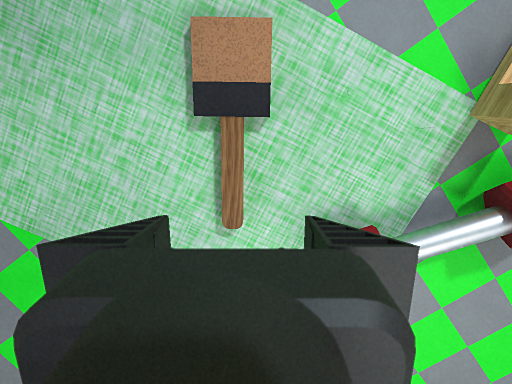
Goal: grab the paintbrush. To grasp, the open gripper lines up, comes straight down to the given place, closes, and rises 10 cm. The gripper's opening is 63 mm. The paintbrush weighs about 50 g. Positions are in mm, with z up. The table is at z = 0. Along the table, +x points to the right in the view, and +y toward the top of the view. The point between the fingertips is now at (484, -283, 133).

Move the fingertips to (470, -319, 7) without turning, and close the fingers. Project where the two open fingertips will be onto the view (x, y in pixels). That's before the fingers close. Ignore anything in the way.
(195, 213) and (266, 213)

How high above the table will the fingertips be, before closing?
7 mm

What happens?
It's held firmly, and lifts cleanly.

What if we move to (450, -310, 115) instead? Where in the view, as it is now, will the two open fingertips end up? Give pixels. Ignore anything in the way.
(119, 264) and (234, 265)

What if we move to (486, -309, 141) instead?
(172, 290) and (308, 291)

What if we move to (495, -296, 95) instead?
(207, 226) and (313, 227)

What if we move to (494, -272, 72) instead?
(209, 178) and (307, 179)
